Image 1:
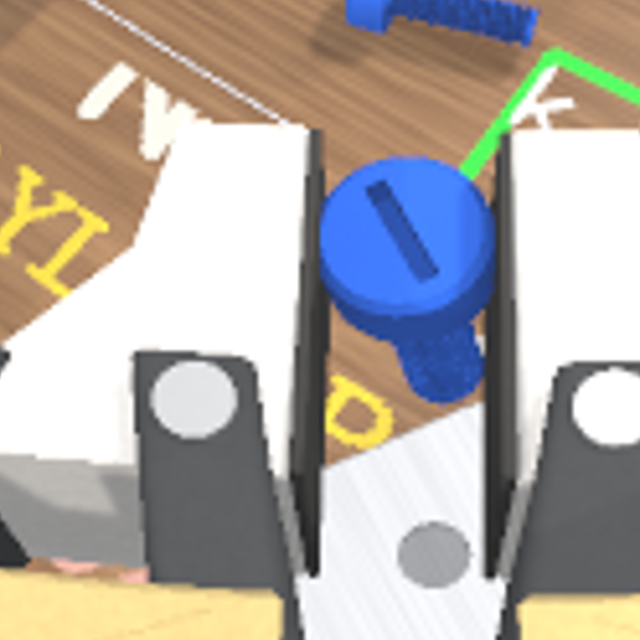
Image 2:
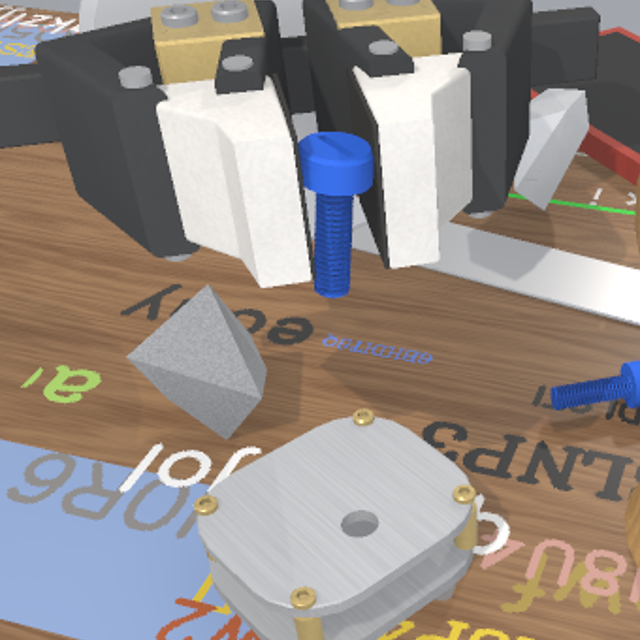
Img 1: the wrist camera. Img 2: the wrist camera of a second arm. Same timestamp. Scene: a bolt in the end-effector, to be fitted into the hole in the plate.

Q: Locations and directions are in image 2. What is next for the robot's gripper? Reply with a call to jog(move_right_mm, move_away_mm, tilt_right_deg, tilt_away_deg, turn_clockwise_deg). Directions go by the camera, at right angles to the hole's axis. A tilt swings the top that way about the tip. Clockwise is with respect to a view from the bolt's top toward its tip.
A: jog(-0.4, -0.2, -8, -1, 0)
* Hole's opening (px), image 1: [434, 555]
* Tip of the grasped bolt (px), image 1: [444, 369]
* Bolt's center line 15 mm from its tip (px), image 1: [419, 291]
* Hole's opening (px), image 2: [359, 523]
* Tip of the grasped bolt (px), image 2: [331, 289]
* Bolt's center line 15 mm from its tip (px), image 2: [334, 204]
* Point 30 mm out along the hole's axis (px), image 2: [344, 407]
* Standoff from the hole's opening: 54.8 mm
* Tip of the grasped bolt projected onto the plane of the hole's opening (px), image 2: [361, 522]
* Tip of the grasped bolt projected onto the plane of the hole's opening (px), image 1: [430, 556]
